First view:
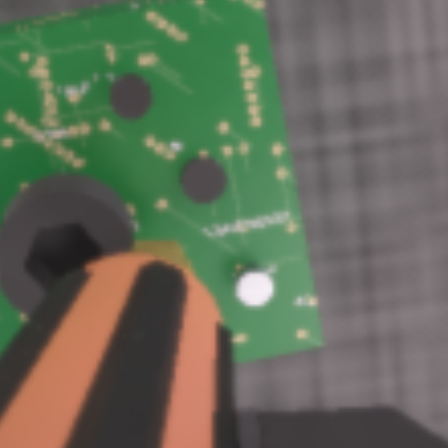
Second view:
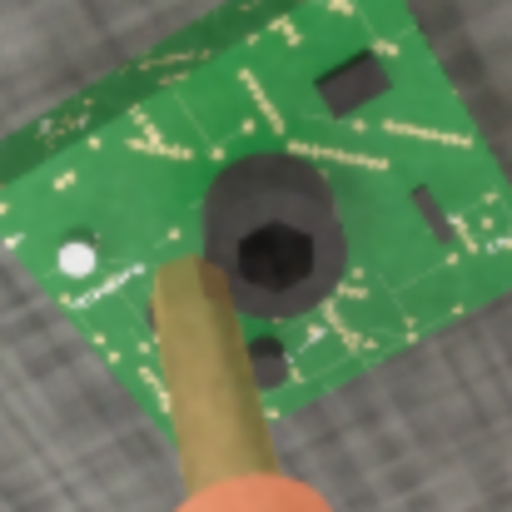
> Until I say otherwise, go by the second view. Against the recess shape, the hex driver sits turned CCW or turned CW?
CW
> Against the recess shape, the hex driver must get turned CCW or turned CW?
CCW
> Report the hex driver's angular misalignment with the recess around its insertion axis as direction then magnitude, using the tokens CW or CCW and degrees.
CW 10.4
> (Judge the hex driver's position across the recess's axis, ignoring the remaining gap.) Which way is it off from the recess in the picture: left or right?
Left
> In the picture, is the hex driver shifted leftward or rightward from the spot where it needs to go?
It's shifted leftward.
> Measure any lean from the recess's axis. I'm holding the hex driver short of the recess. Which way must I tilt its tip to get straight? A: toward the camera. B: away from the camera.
B
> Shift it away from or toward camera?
Toward
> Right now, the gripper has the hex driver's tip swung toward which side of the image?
Left
